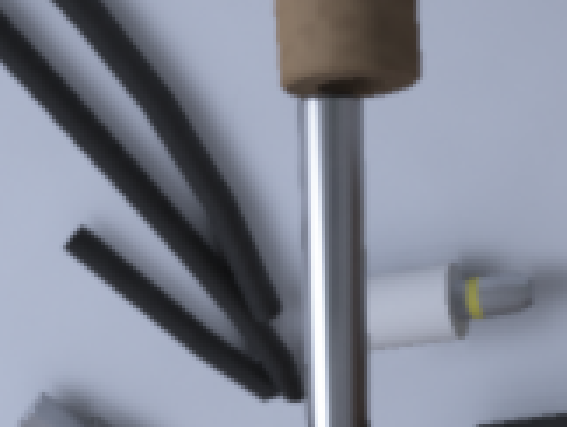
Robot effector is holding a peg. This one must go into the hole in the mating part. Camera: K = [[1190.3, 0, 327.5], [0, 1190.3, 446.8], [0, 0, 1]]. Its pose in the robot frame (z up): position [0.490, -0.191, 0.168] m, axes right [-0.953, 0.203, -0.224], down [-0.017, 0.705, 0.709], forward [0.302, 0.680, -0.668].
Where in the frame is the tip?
(330, 95)
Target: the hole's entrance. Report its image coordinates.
(351, 85)
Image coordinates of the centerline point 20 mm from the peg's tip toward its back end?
(335, 298)
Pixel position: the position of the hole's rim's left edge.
(316, 88)
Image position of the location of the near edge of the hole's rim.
(351, 78)
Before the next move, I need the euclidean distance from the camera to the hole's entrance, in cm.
12.2 cm
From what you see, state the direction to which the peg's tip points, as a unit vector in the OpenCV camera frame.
[-0.03, -0.98, -0.19]
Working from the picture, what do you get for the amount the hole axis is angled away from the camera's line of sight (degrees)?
78
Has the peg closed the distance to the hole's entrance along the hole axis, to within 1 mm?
Yes
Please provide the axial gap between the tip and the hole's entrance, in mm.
0.5
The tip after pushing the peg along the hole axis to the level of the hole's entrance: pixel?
(330, 90)
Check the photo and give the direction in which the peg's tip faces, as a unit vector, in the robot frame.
[-0.02, -0.83, -0.56]
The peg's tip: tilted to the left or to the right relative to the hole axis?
Right
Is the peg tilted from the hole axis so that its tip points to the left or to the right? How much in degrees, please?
2° right
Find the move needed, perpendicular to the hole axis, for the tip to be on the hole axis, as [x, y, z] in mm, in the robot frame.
[-2.5, -0.7, 0.6]
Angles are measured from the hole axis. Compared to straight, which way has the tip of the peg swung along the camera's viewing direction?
Toward the camera
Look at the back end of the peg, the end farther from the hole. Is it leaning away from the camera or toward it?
Away
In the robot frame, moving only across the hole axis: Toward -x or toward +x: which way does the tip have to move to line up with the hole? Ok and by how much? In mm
2.5 mm -x
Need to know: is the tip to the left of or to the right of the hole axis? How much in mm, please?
2.1 mm left
